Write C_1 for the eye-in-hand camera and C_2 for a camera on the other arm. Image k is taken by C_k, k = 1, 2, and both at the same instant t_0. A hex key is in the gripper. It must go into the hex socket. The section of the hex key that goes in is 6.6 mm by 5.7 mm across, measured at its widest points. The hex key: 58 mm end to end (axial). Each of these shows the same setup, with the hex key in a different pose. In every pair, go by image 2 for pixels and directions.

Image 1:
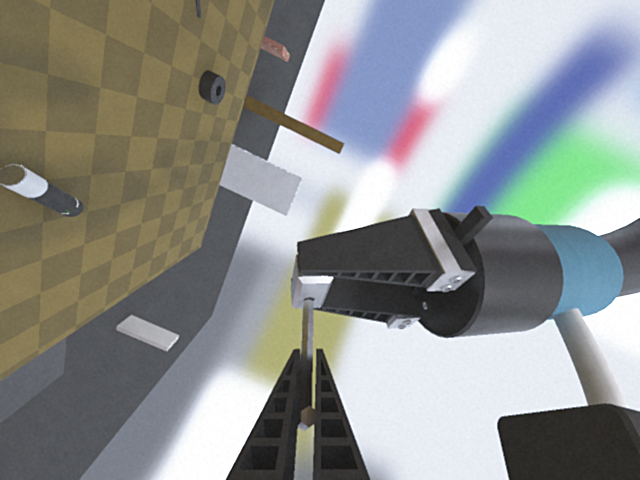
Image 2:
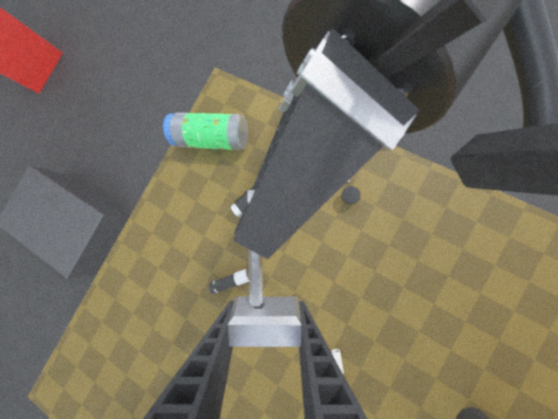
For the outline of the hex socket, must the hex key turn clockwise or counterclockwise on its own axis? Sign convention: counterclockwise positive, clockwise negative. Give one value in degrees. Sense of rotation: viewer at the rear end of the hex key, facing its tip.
-2

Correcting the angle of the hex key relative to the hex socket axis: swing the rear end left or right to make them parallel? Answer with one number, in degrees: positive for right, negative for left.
-1

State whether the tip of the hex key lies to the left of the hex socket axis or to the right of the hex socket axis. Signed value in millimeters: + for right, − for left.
-1.3

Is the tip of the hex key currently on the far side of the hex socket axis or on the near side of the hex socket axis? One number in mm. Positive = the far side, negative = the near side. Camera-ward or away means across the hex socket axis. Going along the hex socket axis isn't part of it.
+0.5

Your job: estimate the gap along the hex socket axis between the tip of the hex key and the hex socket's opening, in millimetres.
0.5

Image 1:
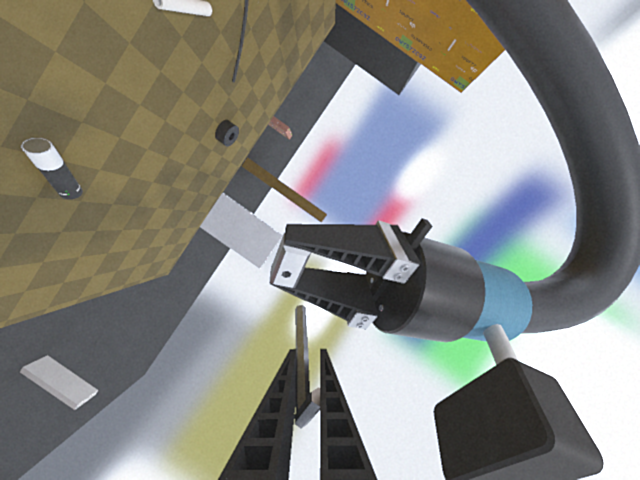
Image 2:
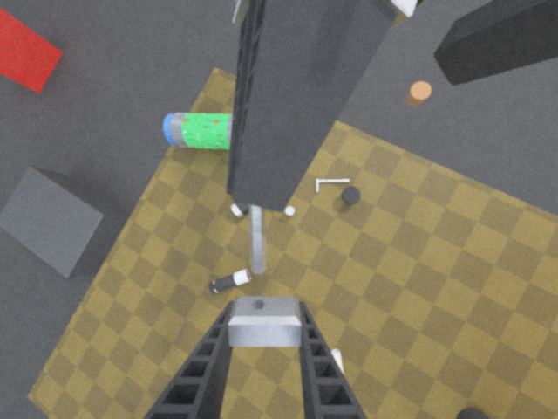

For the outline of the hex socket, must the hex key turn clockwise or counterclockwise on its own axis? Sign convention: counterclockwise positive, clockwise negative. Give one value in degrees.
-1

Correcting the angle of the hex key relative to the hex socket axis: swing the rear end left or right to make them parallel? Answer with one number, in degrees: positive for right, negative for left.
0

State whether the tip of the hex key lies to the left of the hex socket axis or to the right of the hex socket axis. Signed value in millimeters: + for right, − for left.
+0.5

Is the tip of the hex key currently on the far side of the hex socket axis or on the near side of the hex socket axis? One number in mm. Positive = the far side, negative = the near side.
-8.7

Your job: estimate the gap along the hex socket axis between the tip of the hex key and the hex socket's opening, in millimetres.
25.9

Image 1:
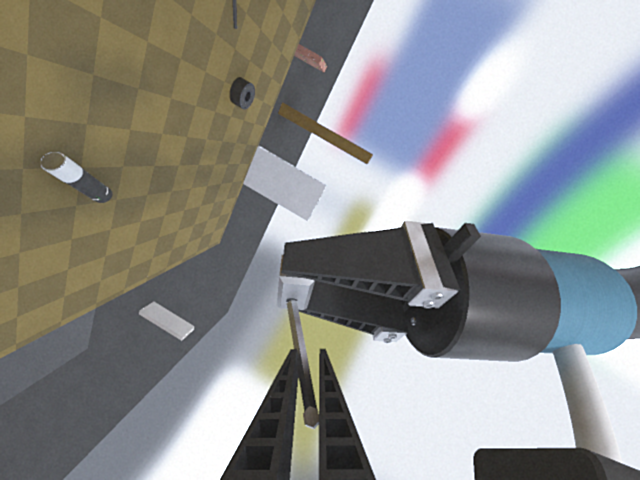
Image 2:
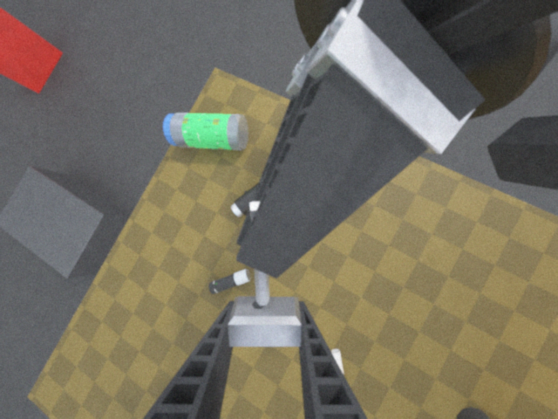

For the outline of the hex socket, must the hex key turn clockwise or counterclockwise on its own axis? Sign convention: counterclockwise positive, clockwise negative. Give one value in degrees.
-10

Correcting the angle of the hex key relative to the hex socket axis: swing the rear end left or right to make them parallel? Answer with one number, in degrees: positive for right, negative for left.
+1

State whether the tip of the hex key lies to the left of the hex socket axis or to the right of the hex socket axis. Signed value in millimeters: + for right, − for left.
+2.2

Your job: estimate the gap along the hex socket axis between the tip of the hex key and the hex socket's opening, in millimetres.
2.2

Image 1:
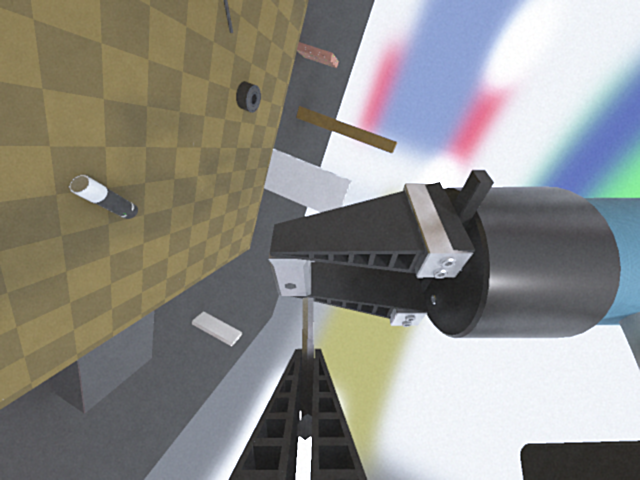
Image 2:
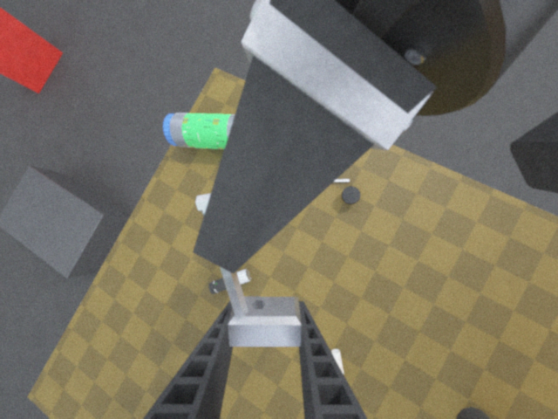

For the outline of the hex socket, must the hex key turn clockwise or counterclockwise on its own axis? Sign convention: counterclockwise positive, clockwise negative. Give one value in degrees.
0

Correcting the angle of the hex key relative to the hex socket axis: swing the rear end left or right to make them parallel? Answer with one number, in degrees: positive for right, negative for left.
+11

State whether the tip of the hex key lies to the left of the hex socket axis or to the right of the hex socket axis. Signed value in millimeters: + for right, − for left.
-8.4

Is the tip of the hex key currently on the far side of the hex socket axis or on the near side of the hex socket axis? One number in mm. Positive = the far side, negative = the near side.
-8.0

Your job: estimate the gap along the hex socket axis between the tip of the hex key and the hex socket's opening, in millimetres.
3.6
